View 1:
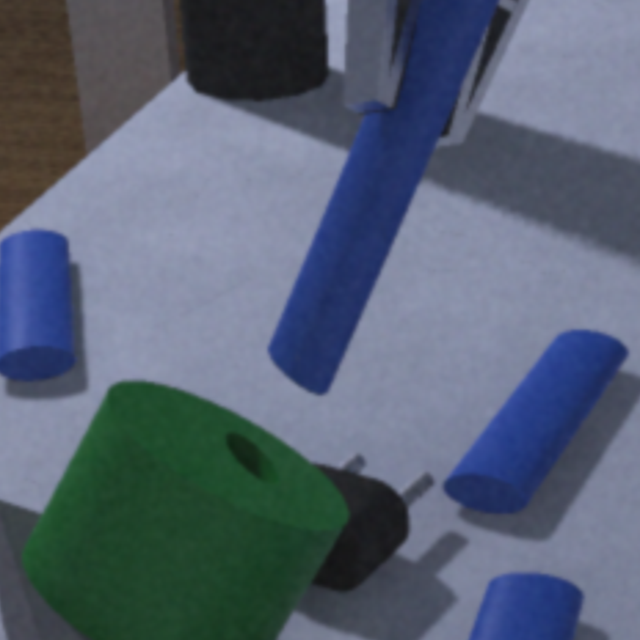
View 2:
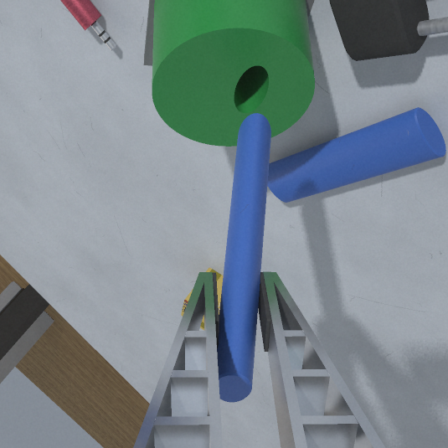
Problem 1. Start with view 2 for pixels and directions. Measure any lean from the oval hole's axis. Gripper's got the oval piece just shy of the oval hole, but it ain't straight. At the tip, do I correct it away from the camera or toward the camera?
Toward
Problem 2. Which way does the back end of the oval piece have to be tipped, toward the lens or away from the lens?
Away from the lens
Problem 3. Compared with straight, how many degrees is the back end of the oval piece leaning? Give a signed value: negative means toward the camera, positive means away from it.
-1.6°
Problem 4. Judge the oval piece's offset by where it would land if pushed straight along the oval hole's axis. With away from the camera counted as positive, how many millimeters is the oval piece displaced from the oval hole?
-1.1 mm
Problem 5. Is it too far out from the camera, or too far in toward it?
Too far in toward the camera, 1.1 mm.
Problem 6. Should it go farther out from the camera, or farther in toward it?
Farther out from the camera, 1.1 mm.
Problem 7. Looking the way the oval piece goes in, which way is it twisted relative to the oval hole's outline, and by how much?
Counterclockwise, 7.8°
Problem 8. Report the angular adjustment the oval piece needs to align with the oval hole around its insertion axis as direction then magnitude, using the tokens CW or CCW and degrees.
CW 7.8
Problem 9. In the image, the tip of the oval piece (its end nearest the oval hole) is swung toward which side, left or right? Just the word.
right
